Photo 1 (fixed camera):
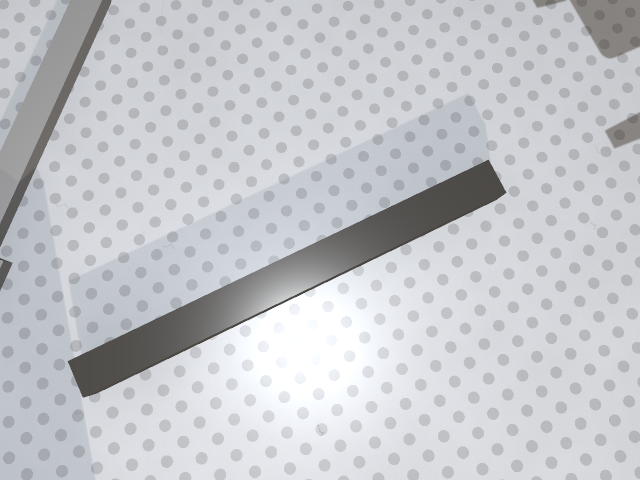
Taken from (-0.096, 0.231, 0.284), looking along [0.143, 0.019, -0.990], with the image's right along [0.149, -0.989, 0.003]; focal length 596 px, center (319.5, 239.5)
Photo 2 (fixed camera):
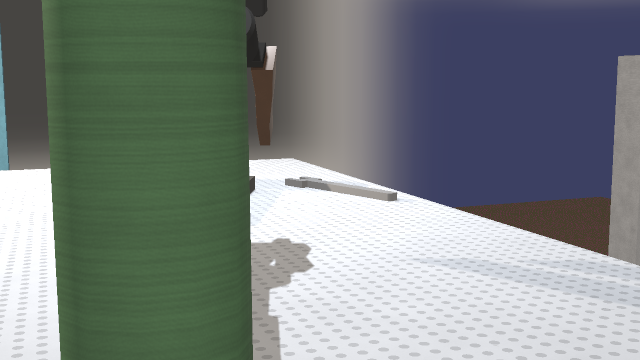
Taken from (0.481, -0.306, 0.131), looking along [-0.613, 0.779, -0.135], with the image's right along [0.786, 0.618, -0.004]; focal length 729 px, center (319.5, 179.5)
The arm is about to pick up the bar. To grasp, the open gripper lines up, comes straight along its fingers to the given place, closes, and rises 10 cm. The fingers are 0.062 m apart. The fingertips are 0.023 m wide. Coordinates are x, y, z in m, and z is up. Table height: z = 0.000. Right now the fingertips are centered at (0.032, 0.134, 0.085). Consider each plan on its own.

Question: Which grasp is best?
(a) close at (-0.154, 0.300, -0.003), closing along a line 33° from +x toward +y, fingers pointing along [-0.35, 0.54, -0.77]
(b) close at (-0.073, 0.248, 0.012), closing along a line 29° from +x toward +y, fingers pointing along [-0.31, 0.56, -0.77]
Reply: (b)

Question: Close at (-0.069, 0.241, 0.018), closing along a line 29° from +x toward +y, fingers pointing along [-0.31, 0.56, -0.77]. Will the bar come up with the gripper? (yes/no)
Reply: yes

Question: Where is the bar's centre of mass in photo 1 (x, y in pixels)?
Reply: (292, 276)

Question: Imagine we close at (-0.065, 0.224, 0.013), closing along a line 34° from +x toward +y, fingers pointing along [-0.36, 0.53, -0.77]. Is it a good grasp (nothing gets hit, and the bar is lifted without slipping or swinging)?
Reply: Yes.

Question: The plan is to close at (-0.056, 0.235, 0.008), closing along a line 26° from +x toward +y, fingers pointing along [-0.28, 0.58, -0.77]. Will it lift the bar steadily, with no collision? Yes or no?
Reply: Yes

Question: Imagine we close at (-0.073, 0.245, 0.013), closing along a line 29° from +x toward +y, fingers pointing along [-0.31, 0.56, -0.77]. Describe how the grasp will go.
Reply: It's held firmly, and lifts cleanly.

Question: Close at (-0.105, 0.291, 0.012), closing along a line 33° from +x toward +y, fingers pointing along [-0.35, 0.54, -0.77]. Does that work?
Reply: Yes
